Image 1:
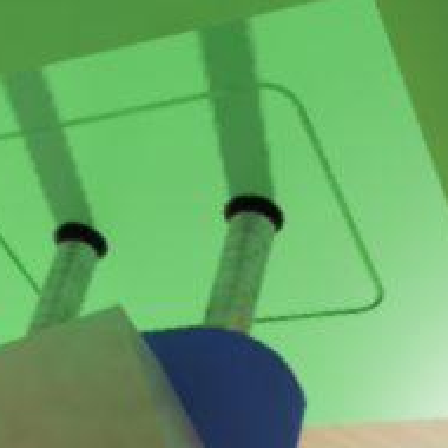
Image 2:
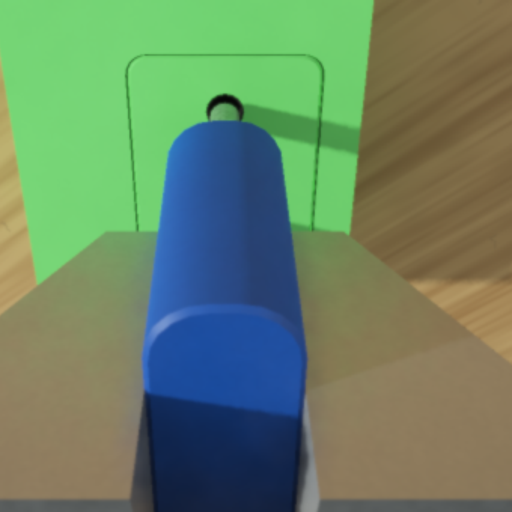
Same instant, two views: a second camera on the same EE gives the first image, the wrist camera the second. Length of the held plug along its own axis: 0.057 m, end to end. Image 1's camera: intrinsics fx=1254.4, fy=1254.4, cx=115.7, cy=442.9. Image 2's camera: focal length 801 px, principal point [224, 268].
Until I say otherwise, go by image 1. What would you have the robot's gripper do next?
It's lined up and straight, so push it straight in.
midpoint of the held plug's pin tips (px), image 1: [162, 238]
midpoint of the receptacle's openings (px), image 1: [163, 229]
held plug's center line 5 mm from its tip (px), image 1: [150, 277]
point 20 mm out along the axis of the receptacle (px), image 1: [110, 394]
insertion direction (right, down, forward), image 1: [0.25, -0.82, 0.51]
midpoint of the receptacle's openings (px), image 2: [225, 167]
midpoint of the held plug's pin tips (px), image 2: [224, 171]
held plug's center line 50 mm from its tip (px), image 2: [224, 393]
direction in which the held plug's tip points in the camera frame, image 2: [0.00, -0.57, 0.82]
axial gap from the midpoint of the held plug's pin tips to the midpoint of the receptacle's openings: 1 mm
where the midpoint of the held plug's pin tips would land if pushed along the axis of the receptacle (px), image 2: [224, 168]
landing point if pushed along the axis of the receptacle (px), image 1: [165, 230]
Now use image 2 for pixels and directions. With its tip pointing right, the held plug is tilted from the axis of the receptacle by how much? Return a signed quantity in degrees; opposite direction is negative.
0
